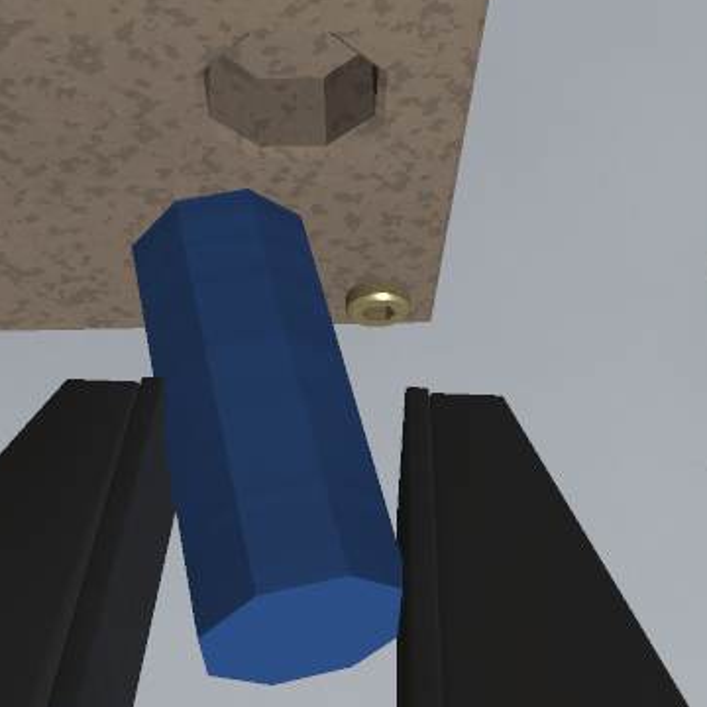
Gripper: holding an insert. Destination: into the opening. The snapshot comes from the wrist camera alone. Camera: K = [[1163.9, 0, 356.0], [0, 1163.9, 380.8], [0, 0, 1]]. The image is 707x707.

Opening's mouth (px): x=291, y=100
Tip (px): x=220, y=255
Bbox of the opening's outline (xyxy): [203, 39, 378, 153]
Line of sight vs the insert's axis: 47 degrees
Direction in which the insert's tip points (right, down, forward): [-0.23, -0.78, 0.58]
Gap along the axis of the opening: 9.8 mm
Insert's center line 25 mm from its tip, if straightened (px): x=216, y=601
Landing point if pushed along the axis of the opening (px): x=222, y=144
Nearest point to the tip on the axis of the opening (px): x=294, y=214
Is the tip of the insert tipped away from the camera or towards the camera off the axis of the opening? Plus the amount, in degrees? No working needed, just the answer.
Away, 11 degrees
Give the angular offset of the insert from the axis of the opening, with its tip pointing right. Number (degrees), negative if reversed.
-10
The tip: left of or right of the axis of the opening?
Left
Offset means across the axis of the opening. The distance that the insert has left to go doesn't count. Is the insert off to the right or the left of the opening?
It's off to the left.
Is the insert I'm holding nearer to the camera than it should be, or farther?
It's farther than it should be.
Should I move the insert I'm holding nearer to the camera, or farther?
I should move it nearer.
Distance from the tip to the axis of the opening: 7.2 mm
